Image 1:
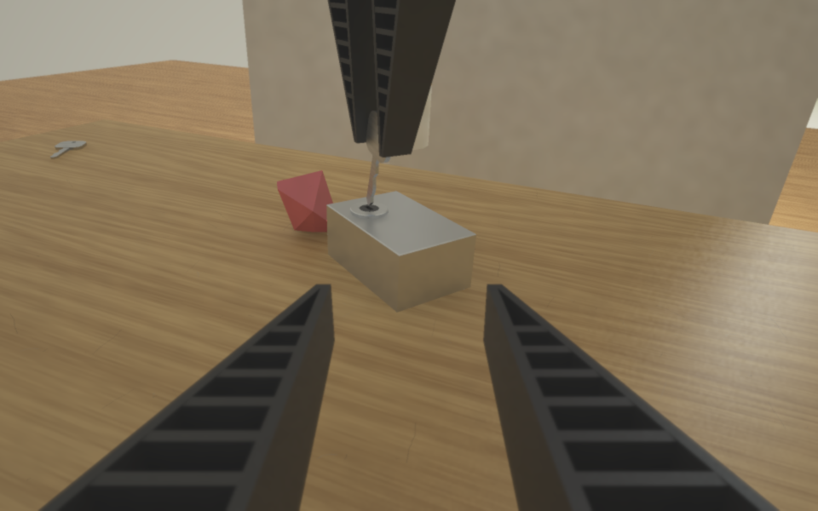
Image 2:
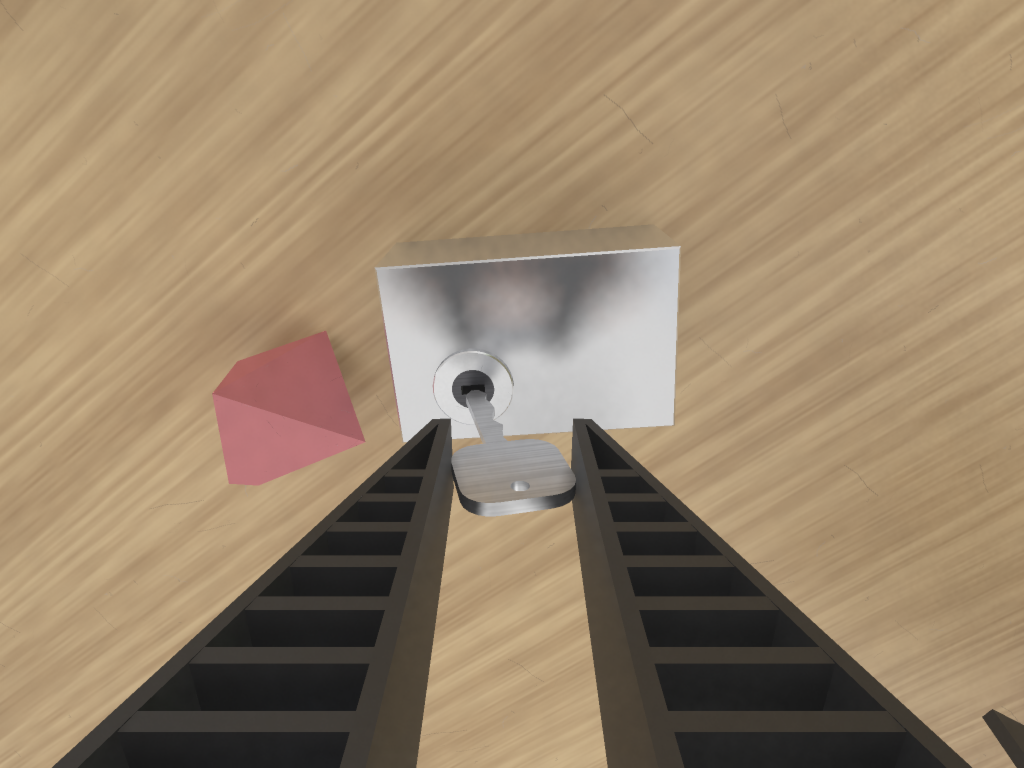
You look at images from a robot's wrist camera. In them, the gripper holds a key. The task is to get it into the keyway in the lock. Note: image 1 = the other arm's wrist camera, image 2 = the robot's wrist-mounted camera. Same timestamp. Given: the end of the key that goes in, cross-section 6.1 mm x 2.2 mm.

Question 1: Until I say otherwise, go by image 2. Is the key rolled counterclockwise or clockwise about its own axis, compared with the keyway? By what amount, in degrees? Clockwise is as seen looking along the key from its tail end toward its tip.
clockwise, 4 degrees

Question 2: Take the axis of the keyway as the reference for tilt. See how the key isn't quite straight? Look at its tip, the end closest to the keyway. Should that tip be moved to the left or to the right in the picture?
Right

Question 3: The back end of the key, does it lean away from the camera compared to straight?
No

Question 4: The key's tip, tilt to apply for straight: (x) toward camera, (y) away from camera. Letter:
x

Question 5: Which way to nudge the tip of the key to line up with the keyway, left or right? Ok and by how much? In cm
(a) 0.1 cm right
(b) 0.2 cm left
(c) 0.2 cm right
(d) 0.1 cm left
d

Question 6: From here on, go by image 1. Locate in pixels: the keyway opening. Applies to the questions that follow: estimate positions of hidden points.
[369, 208]

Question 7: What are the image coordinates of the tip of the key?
[369, 204]

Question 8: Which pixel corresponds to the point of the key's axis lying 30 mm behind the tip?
[376, 160]

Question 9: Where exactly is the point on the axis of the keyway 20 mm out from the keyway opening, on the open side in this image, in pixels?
[369, 176]

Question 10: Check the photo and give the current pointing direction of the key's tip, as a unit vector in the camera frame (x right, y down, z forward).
[-0.17, 0.78, 0.61]

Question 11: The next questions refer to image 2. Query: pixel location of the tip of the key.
[474, 393]

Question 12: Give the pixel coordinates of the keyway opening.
[473, 389]

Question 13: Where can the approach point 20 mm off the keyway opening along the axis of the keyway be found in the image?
[468, 421]

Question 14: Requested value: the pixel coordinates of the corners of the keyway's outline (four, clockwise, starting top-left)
[460, 385], [484, 384], [485, 393], [461, 394]

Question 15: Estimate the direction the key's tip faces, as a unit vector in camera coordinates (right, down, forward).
[-0.23, -0.38, 0.90]

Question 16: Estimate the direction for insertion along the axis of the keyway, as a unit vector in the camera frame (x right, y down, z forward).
[0.00, -0.40, 0.92]

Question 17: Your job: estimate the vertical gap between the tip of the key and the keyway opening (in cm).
0.3 cm

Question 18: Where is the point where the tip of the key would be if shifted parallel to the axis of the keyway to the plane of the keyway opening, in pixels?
[475, 389]

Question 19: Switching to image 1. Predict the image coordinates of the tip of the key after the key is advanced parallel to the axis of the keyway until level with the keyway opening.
[369, 208]

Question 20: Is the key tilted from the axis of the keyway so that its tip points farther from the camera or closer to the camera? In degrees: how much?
farther, 12 degrees

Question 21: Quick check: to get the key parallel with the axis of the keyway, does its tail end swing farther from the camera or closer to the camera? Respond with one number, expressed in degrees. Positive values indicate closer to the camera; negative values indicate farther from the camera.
-12
